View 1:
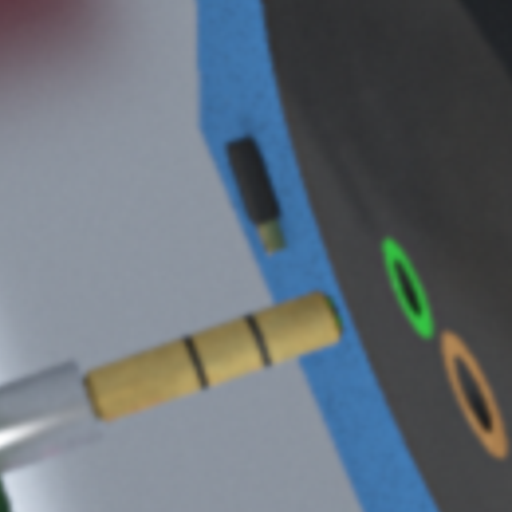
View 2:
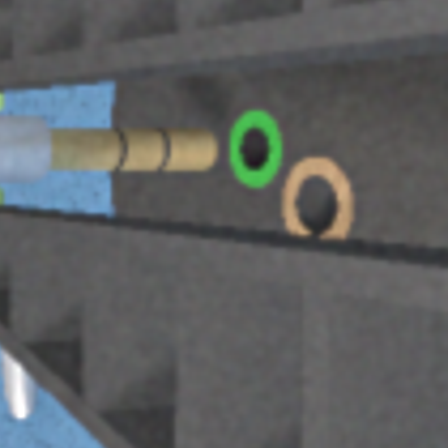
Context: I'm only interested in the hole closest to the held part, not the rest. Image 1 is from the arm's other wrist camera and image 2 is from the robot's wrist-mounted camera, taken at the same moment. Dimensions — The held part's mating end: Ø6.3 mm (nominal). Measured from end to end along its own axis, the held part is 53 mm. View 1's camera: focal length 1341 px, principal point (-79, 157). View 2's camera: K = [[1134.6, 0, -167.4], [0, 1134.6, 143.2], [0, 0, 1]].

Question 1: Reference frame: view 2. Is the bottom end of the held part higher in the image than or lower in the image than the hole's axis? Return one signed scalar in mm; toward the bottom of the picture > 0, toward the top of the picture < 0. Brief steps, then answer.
Tip at (208, 149), hole at (254, 148)
Gap along the axis ≈ 8.5 mm
Pushed straight in, it lands at (253, 149)
Its miss has a component of 0.6 px toward the bottom of the picture
Scale that way ≈ 6.39 px/mm
Offset = 0.6 / 6.39 = 0.1 mm
So: +0.1
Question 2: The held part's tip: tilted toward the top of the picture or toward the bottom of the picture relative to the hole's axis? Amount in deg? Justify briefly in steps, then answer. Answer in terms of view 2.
Tip at (208, 149)
30 mm back along its center line: (35, 148)
If it were straight, that would be at (35, 148)
The difference has a component of 0.0 px toward the top of the picture
At about 6.87 px/mm, that's 0.0 / 6.87 = 0.0 mm
Its tail end leans asin(0.0 / 30) = 0° that way
So: 0°
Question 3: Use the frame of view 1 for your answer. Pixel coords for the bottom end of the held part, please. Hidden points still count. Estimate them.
(335, 313)
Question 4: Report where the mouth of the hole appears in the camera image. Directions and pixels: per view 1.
(407, 287)
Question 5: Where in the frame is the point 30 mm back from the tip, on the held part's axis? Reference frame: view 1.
(89, 399)
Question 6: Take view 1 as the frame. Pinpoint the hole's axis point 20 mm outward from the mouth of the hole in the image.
(240, 346)
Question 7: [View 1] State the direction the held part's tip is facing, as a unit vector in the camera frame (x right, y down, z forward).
[0.94, -0.34, -0.08]
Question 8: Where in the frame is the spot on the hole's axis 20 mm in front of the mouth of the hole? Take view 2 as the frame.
(145, 148)
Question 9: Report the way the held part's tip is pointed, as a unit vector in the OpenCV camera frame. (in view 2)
[0.95, 0.00, 0.32]
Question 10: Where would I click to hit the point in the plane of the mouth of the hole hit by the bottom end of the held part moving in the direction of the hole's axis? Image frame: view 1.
(407, 288)
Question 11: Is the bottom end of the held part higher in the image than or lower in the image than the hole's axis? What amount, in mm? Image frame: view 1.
0.0 mm
